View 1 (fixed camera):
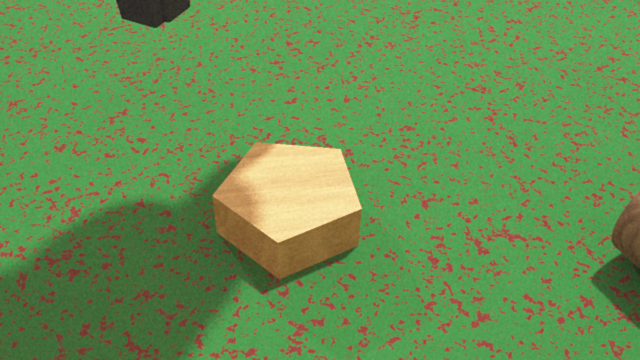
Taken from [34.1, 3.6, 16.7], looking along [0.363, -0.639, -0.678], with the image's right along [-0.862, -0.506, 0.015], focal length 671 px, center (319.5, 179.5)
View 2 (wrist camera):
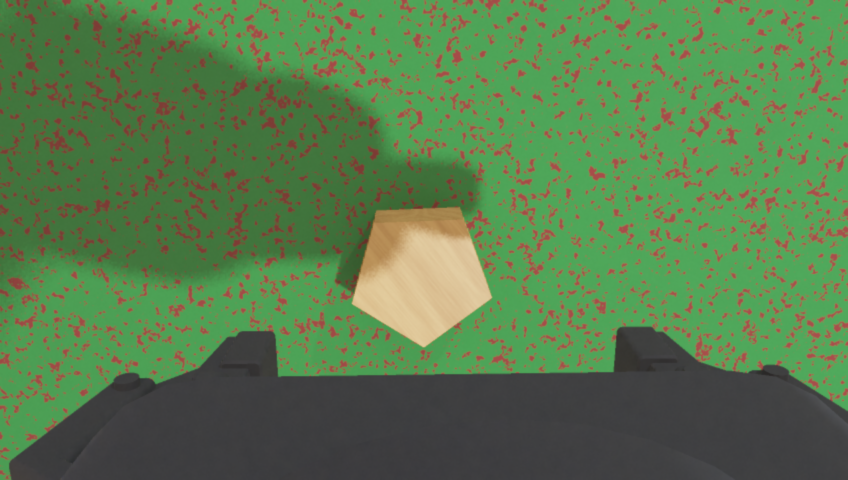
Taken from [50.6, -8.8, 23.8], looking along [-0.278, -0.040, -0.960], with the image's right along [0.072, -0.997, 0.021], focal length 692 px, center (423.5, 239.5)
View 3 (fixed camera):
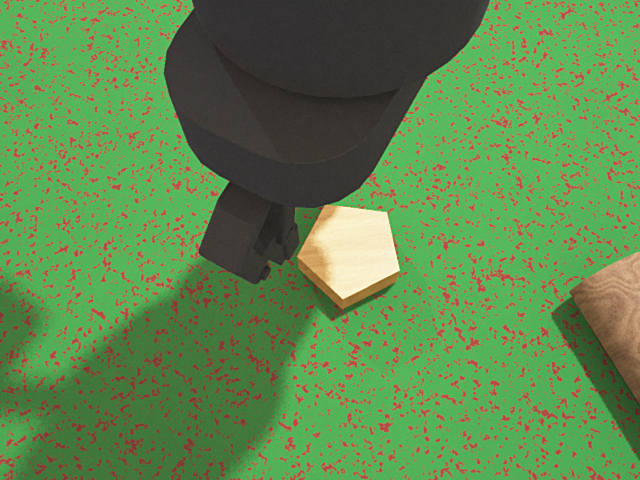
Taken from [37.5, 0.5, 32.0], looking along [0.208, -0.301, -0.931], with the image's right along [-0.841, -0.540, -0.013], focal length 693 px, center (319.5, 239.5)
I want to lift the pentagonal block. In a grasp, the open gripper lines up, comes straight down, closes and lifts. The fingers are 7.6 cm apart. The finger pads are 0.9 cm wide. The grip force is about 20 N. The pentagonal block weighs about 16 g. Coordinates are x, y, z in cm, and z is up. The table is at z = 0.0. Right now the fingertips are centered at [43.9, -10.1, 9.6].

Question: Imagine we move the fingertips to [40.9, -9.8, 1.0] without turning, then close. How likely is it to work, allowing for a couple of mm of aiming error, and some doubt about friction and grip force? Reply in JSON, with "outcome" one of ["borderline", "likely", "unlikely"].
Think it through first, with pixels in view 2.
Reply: Open fingertips: [312, 323] and [524, 321]
Their height above the table: 1.0 cm
Way in: clear.
The fingers overlap it by 0.8 cm from their tips.
They meet a corner or a slope.
That's too steep for friction to hold.
Answer: {"outcome": "unlikely"}

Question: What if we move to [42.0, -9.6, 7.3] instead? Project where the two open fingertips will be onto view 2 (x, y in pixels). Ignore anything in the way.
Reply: [272, 378] and [559, 375]

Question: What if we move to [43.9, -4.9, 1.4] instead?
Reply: [164, 238] and [391, 236]

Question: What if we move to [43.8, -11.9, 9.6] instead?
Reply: [357, 363] and [691, 358]

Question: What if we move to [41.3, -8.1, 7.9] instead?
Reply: [207, 414] and [503, 410]

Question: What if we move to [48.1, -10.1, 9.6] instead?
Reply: [279, 169] and [644, 166]

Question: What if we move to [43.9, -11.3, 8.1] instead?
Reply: [336, 331] and [644, 327]

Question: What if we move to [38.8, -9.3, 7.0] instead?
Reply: [262, 477] and [532, 473]

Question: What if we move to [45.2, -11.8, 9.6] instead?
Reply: [356, 305] and [698, 301]
